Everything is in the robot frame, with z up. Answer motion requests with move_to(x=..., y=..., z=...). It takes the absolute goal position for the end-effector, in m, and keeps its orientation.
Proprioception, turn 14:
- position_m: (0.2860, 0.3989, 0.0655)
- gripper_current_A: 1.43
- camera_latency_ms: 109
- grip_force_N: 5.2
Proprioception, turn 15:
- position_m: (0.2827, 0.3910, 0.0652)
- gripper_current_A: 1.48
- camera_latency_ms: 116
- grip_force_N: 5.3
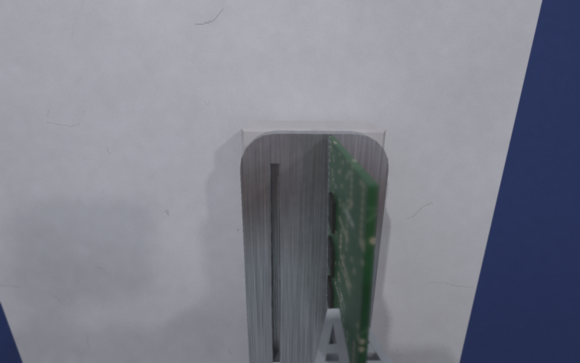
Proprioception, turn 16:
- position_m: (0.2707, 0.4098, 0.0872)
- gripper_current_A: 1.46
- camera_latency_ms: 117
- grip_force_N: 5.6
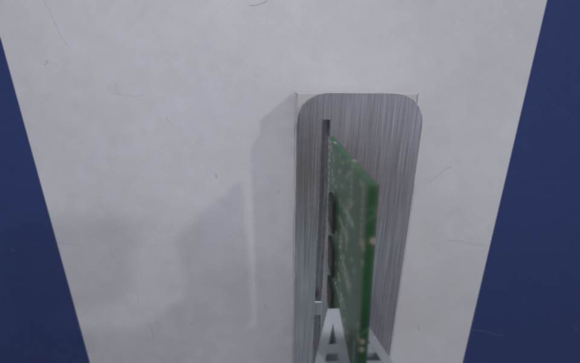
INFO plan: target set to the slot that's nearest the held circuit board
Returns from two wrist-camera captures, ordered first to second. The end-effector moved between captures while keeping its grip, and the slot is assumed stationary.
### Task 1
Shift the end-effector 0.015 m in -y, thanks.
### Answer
move_to(x=0.2707, y=0.3948, z=0.0872)

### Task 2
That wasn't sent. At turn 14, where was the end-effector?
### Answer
(0.2860, 0.3989, 0.0655)
